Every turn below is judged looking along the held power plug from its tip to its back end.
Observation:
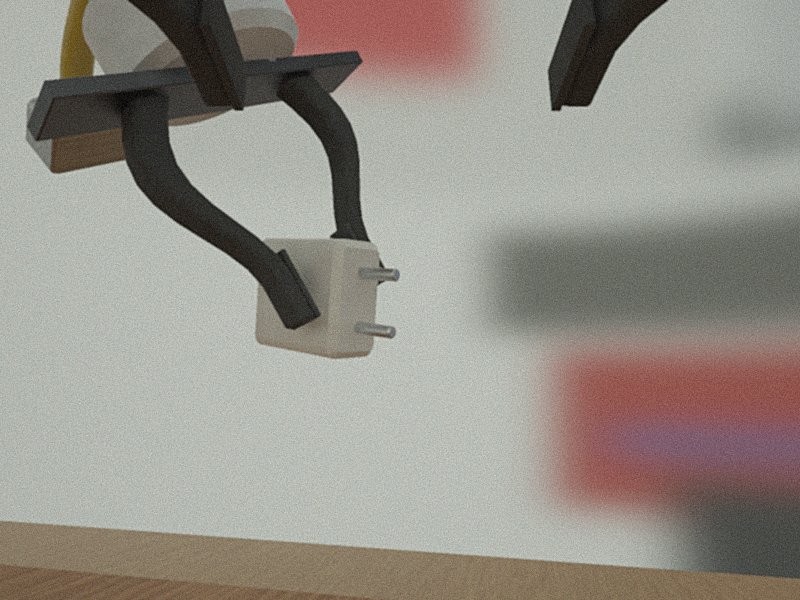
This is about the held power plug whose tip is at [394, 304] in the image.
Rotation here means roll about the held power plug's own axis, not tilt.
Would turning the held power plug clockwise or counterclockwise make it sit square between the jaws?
counterclockwise
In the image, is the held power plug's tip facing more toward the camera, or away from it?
toward
